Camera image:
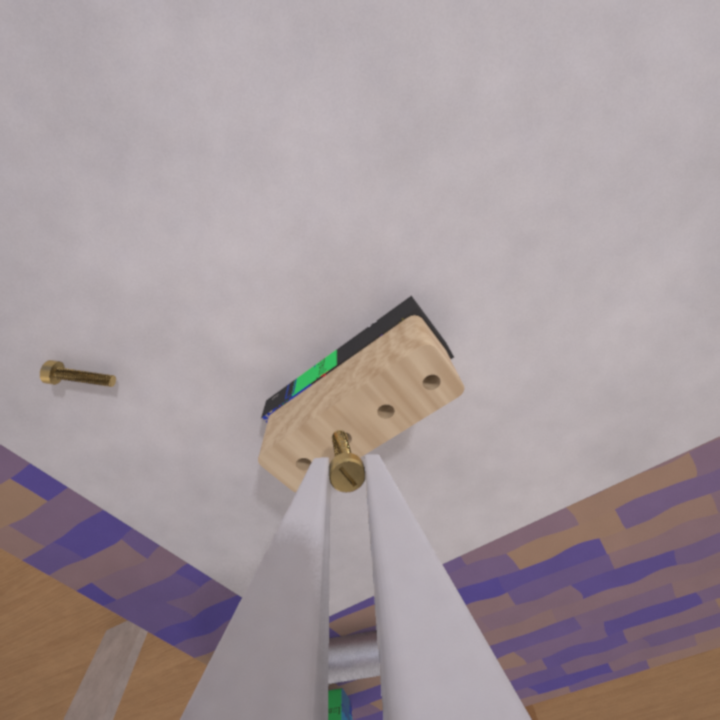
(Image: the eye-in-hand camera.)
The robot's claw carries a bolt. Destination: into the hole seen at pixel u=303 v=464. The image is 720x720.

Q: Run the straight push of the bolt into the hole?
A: Not yet. Swing the bolt's tail end 4° left and 17° to the far side, pivoting on its tip. Shift the bolt 0.013 m left and 0.026 m to the far side. Then guide it straight in.

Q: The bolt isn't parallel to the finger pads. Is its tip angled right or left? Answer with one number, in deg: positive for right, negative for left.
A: -6
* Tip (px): [339, 437]
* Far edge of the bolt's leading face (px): [339, 444]
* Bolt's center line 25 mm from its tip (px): [346, 469]
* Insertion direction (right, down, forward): [-0.05, -0.48, 0.88]
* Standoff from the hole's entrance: 0.012 m
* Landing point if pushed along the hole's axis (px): [339, 416]
